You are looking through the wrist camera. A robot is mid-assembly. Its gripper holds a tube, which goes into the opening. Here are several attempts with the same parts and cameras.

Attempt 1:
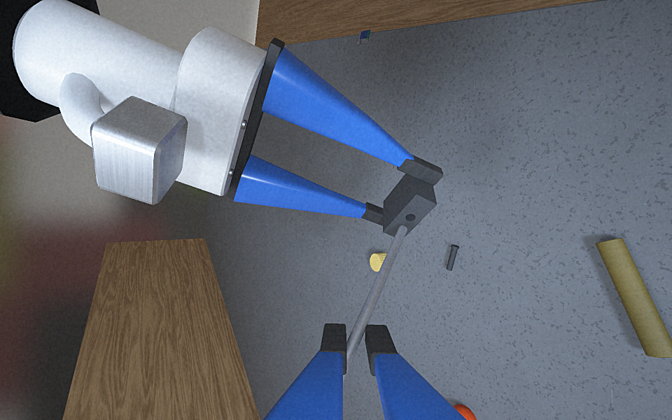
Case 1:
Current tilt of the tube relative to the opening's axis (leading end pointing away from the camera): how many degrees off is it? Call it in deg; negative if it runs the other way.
4

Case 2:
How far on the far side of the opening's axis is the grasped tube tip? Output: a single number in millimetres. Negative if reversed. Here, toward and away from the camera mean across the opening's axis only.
4.6

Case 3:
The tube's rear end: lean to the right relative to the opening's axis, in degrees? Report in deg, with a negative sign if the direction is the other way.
-18
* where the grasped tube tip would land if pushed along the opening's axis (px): (402, 223)
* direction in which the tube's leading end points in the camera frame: [0.43, -0.59, 0.68]

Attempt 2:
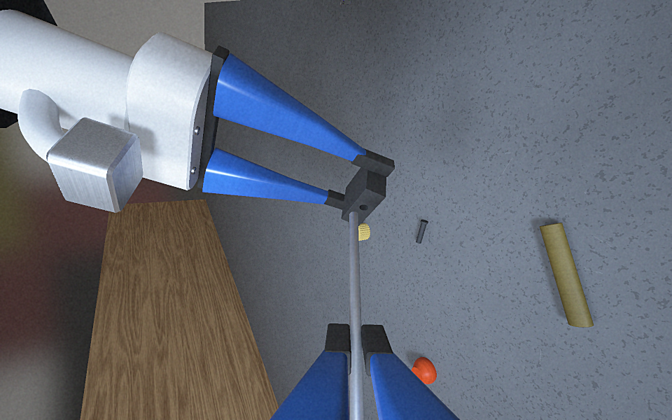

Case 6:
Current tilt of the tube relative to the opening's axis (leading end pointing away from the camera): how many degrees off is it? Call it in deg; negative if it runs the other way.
4

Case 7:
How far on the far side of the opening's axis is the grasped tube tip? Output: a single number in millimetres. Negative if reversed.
-8.5

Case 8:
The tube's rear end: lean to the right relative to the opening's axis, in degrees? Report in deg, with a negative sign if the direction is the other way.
6
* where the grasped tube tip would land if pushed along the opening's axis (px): (355, 198)
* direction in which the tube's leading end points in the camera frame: [0.03, -0.71, 0.70]
